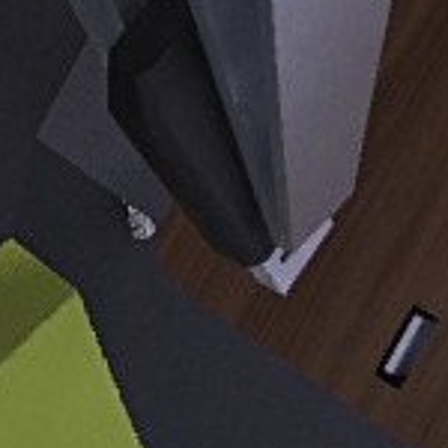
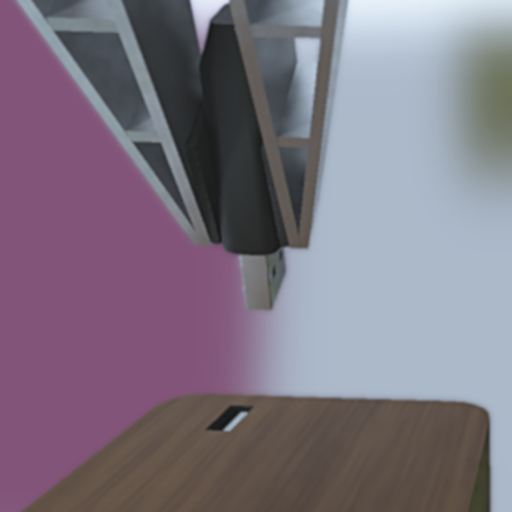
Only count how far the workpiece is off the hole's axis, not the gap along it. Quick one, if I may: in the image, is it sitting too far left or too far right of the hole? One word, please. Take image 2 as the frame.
right
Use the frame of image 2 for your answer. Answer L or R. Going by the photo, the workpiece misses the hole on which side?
R
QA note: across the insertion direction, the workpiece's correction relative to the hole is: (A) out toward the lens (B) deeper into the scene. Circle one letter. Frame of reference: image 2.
B
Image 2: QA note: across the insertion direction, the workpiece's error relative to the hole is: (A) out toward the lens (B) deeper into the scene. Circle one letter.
A
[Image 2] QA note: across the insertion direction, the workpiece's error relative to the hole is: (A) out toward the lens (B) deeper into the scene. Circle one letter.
A
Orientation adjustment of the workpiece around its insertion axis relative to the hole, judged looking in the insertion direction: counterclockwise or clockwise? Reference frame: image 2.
clockwise
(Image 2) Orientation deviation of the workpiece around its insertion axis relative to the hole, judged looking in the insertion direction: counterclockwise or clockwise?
counterclockwise
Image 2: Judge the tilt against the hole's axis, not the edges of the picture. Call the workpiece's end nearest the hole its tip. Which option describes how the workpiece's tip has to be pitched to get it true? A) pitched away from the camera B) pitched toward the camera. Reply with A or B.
B
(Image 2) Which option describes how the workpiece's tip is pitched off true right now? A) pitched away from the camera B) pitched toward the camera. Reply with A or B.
A
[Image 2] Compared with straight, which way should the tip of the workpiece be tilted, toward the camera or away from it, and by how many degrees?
Toward the camera, 21°
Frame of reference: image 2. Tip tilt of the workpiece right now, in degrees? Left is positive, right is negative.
-3°
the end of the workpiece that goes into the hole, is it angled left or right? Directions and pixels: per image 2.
right
